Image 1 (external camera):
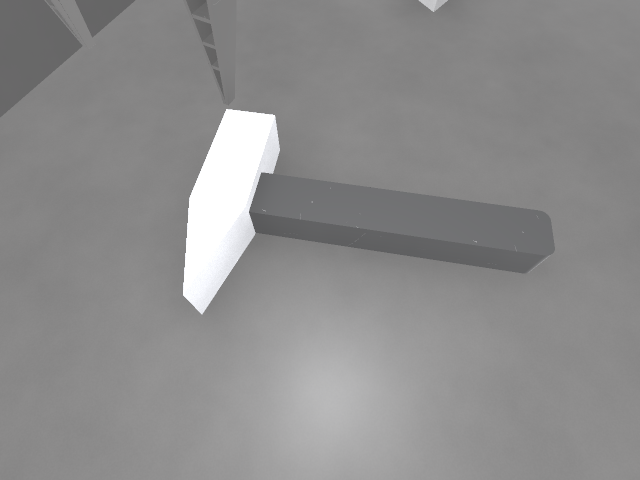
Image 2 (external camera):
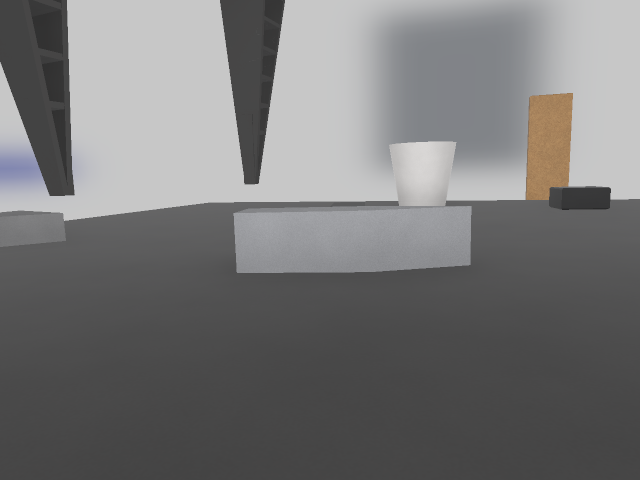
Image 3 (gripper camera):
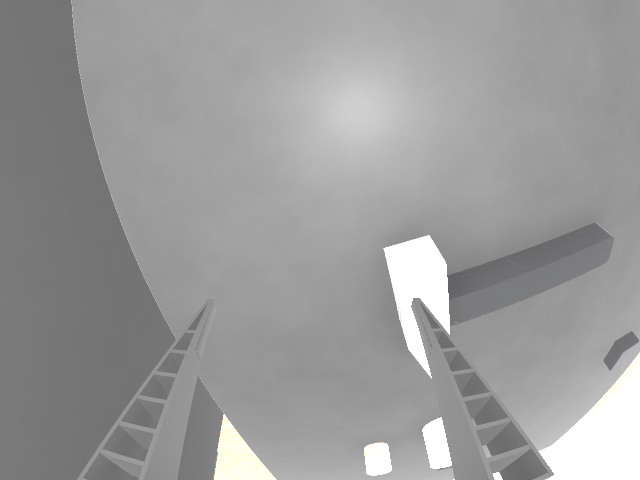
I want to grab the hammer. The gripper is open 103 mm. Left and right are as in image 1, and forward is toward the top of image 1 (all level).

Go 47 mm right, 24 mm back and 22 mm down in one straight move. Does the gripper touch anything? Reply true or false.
false
